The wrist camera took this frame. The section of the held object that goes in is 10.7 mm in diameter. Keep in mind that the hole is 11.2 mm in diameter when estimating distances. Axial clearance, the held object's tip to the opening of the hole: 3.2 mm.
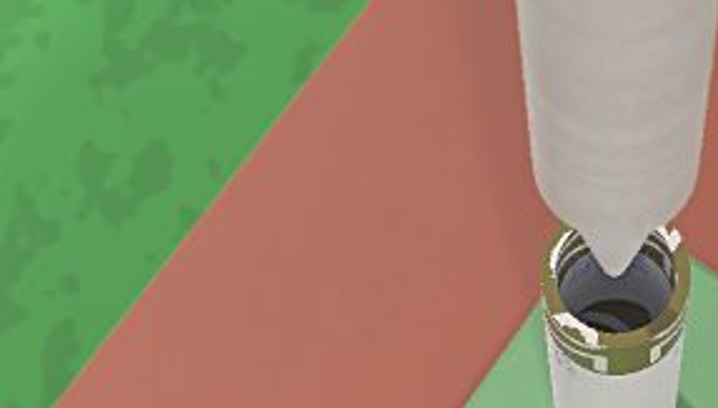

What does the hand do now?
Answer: It's lined up and straight, so guide it straight in.
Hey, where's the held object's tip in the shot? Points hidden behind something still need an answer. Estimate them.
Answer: (614, 264)
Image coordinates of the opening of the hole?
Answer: (615, 273)
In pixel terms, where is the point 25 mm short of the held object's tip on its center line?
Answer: (615, 187)
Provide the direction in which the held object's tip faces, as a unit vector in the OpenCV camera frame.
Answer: [-0.01, 0.37, 0.93]
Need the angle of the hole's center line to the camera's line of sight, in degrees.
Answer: 14.7
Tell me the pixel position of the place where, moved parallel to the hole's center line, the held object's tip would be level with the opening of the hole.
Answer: (614, 273)
